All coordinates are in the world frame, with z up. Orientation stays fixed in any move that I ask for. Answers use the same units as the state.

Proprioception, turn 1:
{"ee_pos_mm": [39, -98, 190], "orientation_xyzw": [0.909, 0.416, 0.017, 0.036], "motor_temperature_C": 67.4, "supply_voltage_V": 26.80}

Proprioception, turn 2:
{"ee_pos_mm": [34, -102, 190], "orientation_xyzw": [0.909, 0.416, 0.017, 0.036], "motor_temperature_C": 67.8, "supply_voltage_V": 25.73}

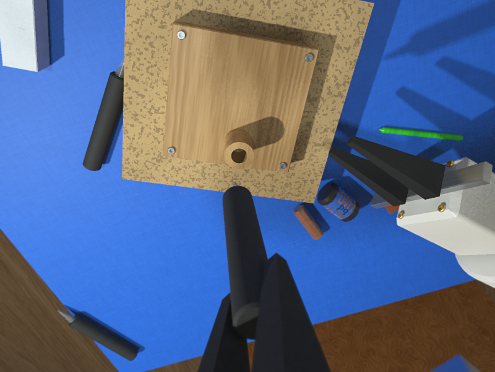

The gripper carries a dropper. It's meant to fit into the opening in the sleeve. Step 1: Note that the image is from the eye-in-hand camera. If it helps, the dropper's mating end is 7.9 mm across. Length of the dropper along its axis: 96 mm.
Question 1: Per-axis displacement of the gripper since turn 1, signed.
[-5, -4, 0]

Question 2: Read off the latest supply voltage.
25.73 V
